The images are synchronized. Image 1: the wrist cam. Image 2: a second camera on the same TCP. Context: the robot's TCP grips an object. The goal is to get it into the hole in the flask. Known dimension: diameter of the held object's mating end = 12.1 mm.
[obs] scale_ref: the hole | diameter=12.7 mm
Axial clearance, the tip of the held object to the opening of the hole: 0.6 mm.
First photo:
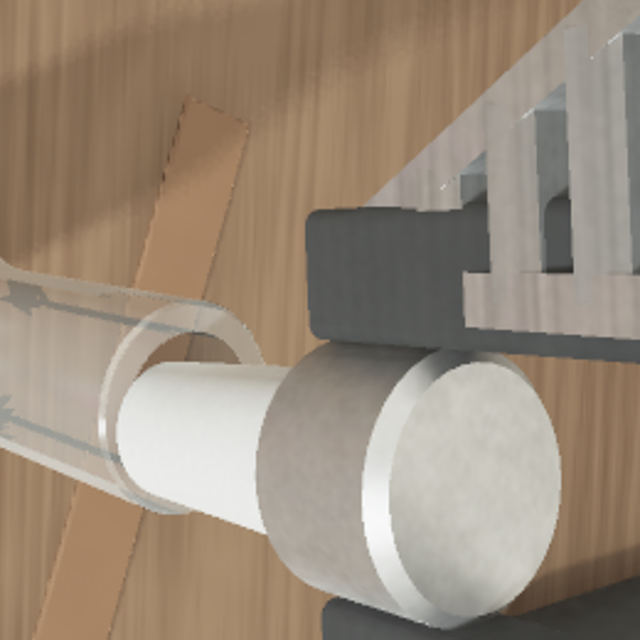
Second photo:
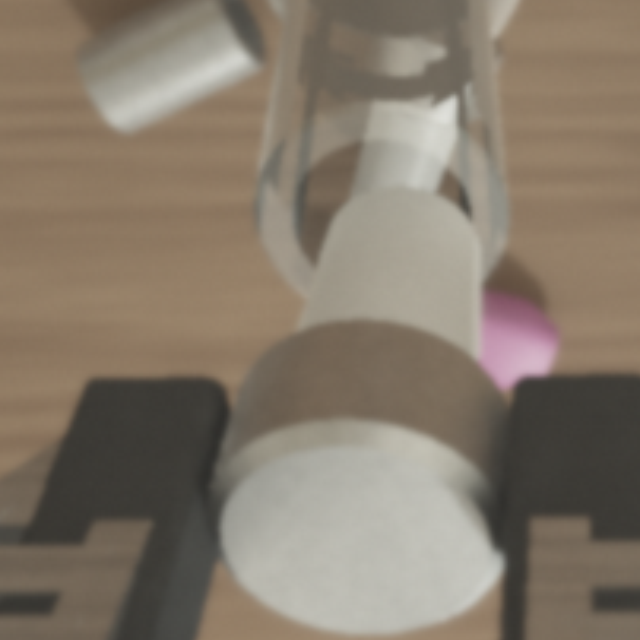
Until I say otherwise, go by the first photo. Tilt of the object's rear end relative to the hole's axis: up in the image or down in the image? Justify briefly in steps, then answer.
Tip at (172, 428)
20 mm back along its center line: (361, 465)
If it were straight, that would be at (365, 490)
The difference has a component of 22.7 px up in the image
At about 15.27 px/mm, that's 22.7 / 15.27 = 1.5 mm
Its rear end leans asin(1.5 / 20) = 4° that way, so its tip points down in the image
So: Up

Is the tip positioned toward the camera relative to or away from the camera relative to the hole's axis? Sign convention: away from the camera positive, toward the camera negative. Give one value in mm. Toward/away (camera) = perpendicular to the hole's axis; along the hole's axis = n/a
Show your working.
The first photo: tip at (172, 428), hole at (189, 408)
The second photo: tip at (404, 252), hole at (382, 220)
Let g be the gap along the axis, d the offset away from the first photo's camera, and s the offset downward in the first photo
s ≈ 2.0 mm
In the first photo it looks -0.9 mm out along the axis: 0.66 g + 0.75 d - 0.01 s = -0.9
In the second photo it looks 2.1 mm out along the axis: 0.52 g - 0.83 d + 0.18 s = 2.1
Solving: g = 0.6 mm, d = -1.7 mm
So: -1.7

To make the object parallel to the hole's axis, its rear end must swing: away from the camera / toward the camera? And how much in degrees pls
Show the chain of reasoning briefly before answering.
Tip at (172, 428)
20 mm back along its center line: (361, 465)
If it were straight, that would be at (365, 490)
The difference has a component of 9.1 px toward the camera
At about 10.56 px/mm, that's 9.1 / 10.56 = 0.9 mm
Its rear end leans asin(0.9 / 20) = 3° that way, so its tip points away from the camera
So: Away, 3°

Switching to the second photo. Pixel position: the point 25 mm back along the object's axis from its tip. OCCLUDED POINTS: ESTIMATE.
(364, 495)

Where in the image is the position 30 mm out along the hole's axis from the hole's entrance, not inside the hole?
(372, 514)

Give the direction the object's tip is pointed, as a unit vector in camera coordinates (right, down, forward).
[0.00, -0.67, 0.74]

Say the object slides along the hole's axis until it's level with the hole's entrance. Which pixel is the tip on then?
(404, 247)

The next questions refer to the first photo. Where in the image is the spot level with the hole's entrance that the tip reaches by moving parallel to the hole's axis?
(167, 427)

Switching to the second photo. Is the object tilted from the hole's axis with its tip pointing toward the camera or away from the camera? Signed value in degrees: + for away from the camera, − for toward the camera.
-1

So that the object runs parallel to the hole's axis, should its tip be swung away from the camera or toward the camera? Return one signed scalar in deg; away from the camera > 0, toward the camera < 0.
1

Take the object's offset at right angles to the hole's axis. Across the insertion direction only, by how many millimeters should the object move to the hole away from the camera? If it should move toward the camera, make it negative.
-2.1 mm

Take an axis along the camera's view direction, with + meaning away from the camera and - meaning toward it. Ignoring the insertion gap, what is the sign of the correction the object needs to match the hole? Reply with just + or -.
-
